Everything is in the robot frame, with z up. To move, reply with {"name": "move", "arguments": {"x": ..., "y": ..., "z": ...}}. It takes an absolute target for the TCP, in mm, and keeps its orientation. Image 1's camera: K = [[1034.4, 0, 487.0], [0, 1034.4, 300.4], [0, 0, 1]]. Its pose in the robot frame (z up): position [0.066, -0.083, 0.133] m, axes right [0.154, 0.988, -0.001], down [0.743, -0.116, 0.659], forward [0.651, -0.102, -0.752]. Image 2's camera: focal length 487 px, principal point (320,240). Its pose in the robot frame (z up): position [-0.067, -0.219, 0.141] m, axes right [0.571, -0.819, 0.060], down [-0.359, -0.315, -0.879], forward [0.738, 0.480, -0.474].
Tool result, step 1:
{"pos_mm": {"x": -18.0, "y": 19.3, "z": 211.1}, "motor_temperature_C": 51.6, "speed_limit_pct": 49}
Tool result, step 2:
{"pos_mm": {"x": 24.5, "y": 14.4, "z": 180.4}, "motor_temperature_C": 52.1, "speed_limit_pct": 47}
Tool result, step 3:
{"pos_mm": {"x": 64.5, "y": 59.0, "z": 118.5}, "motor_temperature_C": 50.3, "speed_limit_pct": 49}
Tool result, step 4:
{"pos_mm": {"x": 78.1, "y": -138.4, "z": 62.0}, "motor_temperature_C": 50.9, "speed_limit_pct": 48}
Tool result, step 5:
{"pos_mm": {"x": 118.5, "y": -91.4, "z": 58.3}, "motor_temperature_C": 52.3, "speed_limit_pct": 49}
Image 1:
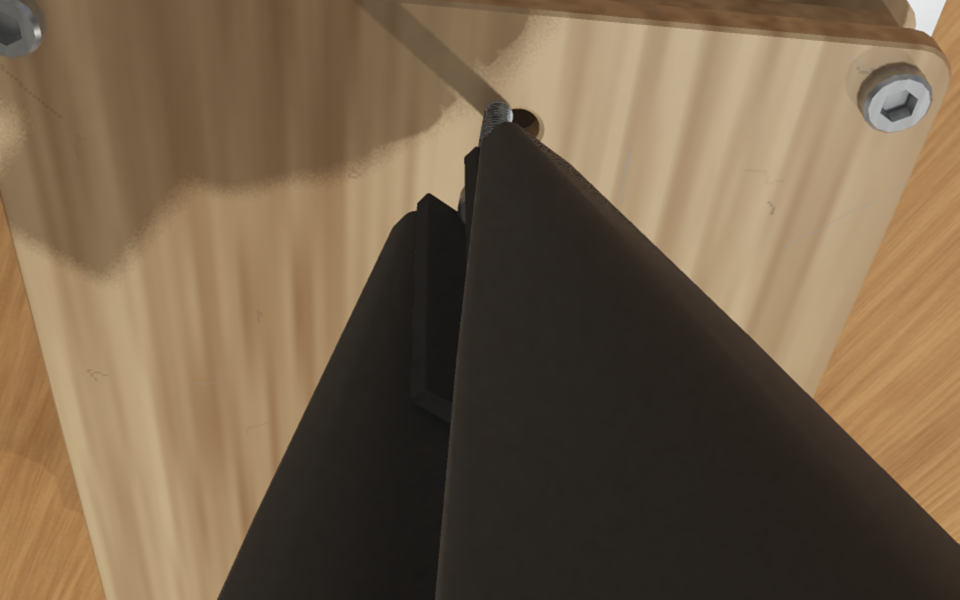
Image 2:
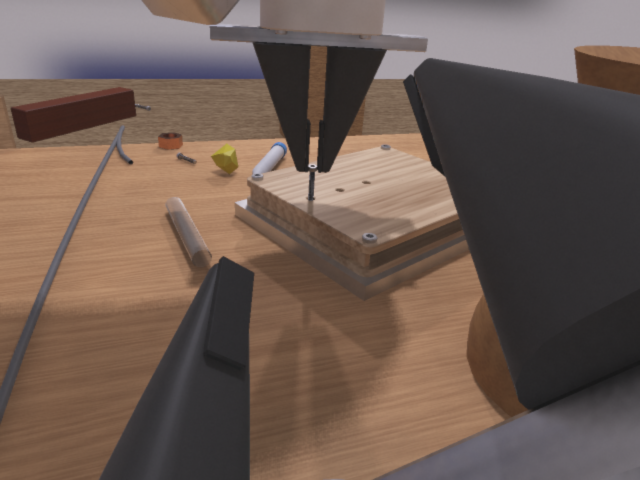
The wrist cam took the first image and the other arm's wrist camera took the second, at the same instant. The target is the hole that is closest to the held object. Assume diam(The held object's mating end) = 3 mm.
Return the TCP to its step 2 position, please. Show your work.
Now at {"x": 118.5, "y": -91.4, "z": 58.3}
Move by {"x": -94.0, "y": 105.8, "z": 122.1}
x: 118.5 - 94.0 = 24.5
y: -91.4 + 105.8 = 14.4
z: 58.3 + 122.1 = 180.4
Answer: {"name": "move", "arguments": {"x": 24.5, "y": 14.4, "z": 180.4}}
